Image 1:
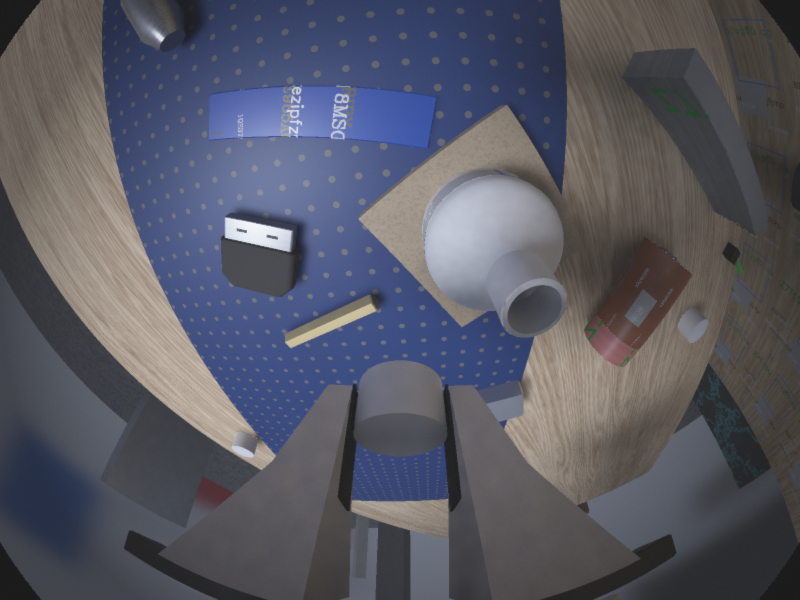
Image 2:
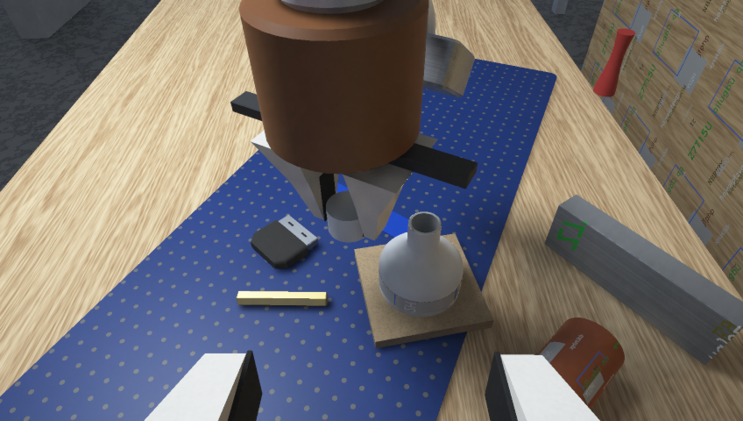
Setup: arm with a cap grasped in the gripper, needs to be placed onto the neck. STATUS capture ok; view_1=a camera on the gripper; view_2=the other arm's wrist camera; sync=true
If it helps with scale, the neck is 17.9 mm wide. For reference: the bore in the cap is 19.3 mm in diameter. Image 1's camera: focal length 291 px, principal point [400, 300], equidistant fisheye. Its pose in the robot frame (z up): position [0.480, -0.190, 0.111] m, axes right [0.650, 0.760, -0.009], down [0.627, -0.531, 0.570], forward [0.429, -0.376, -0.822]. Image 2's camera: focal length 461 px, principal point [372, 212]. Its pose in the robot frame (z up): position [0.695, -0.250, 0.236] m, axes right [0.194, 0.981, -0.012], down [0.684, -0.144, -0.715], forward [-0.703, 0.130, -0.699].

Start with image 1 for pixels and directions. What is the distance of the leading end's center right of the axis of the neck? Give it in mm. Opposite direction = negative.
-38.1
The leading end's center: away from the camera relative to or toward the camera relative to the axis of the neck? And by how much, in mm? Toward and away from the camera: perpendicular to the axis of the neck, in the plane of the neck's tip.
Away, 13.4 mm
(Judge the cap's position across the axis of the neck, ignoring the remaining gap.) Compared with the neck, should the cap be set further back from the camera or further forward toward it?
Further forward
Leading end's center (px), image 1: [400, 387]
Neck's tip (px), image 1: [535, 310]
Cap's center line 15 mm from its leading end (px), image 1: [400, 435]
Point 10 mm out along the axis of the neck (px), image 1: [550, 338]
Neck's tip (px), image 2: [424, 222]
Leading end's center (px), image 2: [349, 226]
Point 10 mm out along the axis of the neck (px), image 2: [426, 209]
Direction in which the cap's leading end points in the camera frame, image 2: [0.01, 0.72, 0.70]
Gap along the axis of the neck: 2.6 mm
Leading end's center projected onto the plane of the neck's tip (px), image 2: [349, 230]
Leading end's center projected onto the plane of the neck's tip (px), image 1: [400, 380]
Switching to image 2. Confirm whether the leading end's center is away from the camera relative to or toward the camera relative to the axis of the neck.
Toward
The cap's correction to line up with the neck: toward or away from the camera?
Away
